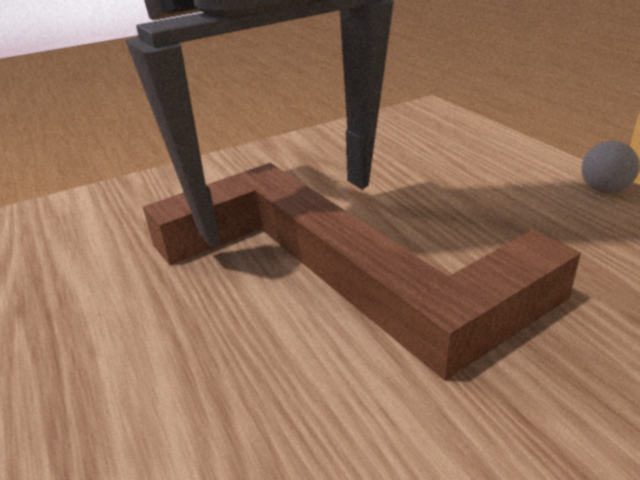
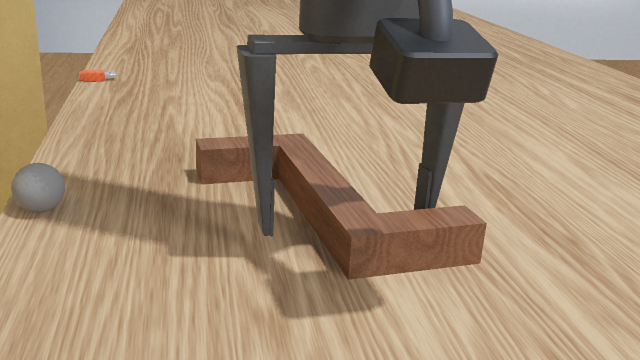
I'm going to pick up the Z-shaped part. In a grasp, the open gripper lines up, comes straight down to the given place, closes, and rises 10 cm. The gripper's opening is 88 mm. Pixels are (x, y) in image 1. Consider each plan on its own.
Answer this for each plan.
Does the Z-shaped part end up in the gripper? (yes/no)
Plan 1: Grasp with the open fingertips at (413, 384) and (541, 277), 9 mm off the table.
no
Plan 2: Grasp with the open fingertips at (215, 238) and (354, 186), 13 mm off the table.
yes
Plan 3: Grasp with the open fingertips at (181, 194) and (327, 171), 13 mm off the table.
no
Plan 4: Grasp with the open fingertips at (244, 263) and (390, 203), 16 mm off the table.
yes
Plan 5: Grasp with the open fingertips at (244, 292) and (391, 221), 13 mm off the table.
yes
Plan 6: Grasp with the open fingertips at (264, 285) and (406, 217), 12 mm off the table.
yes
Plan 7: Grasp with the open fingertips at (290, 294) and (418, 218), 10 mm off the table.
yes
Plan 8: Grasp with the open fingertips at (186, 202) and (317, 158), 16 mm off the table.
no
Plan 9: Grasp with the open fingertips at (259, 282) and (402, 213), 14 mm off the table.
yes
